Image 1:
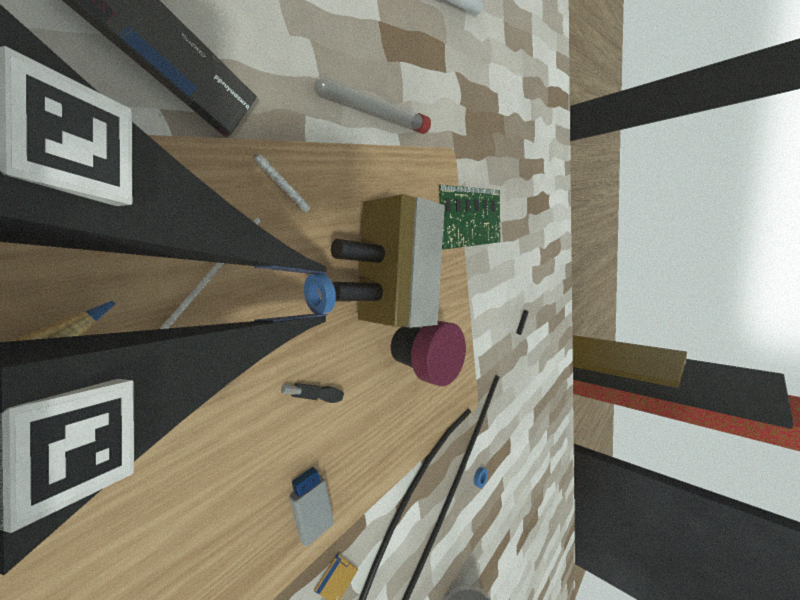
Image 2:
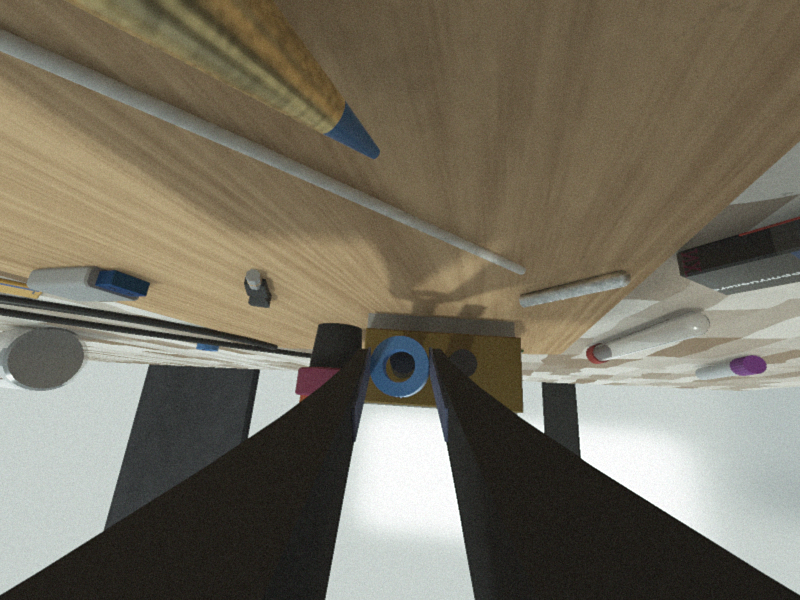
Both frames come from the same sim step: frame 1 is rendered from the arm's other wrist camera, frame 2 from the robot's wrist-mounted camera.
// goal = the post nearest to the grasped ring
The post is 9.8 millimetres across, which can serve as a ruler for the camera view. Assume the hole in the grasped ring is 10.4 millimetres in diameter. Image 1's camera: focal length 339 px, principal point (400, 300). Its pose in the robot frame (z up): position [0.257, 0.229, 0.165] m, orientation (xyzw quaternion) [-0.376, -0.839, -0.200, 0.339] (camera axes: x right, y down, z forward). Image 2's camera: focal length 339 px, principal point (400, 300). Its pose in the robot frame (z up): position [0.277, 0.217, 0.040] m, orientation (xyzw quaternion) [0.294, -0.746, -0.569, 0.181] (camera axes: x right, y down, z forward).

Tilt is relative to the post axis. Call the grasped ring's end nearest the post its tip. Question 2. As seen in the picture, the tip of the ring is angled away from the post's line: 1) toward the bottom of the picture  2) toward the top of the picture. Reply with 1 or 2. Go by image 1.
2
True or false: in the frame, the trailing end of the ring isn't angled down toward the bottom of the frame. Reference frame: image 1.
False
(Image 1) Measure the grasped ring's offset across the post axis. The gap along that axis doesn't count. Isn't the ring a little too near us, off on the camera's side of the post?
Yes
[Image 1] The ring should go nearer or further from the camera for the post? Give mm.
Further, 3.6 mm.
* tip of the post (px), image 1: (334, 291)
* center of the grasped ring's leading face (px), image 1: (324, 293)
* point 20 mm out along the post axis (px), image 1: (297, 291)
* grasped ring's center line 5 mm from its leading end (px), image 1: (315, 294)
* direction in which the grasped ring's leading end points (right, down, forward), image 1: [0.70, -0.18, 0.69]
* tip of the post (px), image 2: (403, 359)
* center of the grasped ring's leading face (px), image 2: (401, 367)
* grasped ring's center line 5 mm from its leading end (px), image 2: (398, 365)
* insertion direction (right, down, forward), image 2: [0.00, 0.29, 0.96]
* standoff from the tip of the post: 8.4 mm
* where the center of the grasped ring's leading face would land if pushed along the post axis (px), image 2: (401, 369)
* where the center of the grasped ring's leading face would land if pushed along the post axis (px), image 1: (339, 293)
